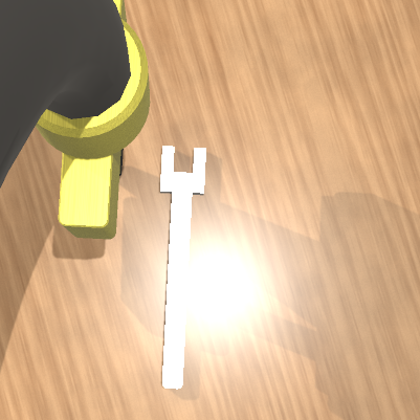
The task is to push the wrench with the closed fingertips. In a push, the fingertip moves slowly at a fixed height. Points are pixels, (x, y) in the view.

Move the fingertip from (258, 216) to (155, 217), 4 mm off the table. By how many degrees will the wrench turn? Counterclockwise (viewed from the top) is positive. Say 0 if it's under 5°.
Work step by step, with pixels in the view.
In the view, it goes mostly left.
The center of mass is at (178, 255).
The push's line passes above the center of mass.
Pushing left, above the center of mass, turns it counterclockwise.
Answer: 19
